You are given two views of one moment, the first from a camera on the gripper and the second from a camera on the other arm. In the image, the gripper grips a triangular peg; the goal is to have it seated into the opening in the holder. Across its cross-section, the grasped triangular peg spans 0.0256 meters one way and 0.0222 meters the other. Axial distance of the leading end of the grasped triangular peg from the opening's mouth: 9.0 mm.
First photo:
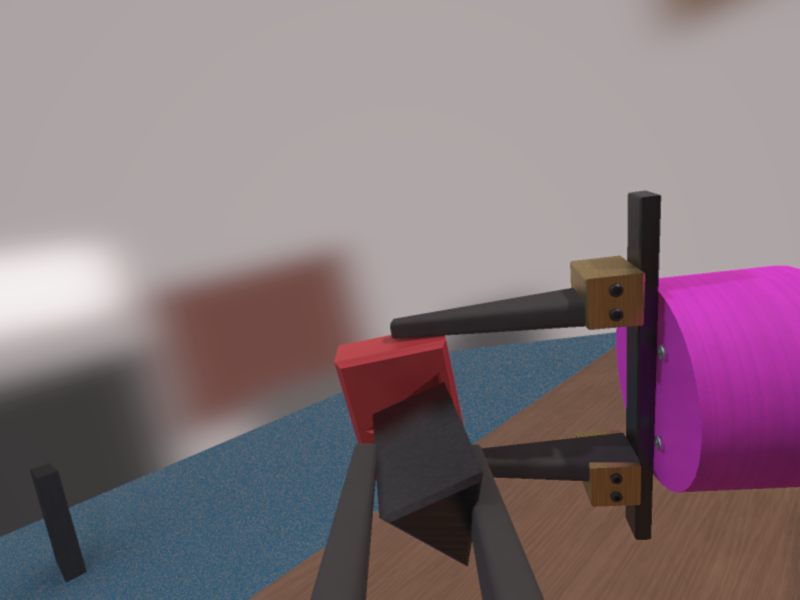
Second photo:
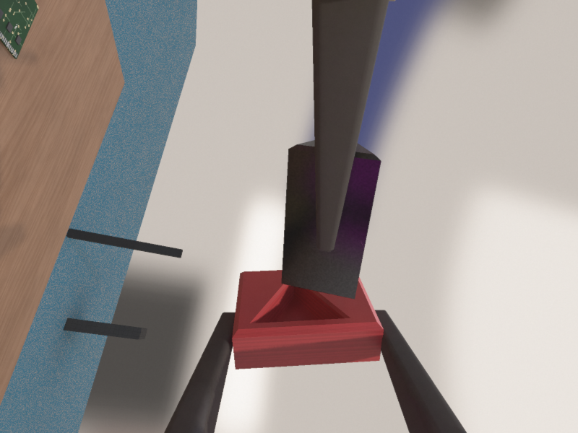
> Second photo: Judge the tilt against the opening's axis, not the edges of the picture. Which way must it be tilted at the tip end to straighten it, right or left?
right
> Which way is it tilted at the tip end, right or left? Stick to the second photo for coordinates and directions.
left
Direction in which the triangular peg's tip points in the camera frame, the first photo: [-0.09, -0.24, 0.97]
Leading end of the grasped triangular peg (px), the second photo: [320, 280]
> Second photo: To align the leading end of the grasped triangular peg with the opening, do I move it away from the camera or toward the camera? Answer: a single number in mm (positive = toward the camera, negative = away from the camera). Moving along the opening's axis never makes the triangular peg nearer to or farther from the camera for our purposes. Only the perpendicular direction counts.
1.3
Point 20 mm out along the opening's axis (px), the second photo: [297, 255]
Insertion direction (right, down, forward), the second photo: [0.01, 0.92, 0.40]
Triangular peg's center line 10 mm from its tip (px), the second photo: [323, 258]
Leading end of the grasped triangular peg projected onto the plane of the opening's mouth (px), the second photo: [319, 300]
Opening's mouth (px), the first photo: [420, 420]
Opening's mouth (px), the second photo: [297, 302]
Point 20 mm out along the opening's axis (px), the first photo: [424, 456]
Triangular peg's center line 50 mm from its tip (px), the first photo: [444, 520]
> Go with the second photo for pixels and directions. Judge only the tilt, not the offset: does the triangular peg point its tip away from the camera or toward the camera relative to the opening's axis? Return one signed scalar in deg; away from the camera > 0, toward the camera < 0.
5
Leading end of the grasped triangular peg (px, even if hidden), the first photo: [416, 414]
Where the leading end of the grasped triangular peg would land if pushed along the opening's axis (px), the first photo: [415, 400]
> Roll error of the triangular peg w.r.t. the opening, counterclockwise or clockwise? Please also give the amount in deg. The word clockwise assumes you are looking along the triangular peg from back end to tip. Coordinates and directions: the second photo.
Clockwise, 18 degrees
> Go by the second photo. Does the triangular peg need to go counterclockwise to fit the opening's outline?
Yes
